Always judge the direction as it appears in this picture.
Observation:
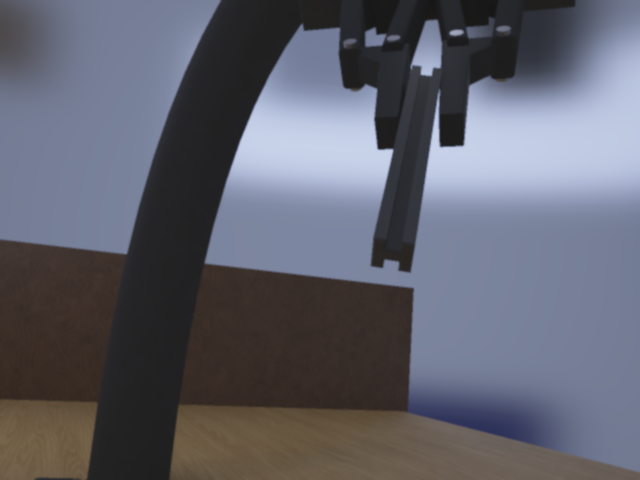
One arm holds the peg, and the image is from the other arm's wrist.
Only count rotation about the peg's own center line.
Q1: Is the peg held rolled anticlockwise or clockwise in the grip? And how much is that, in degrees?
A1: Clockwise, 10°
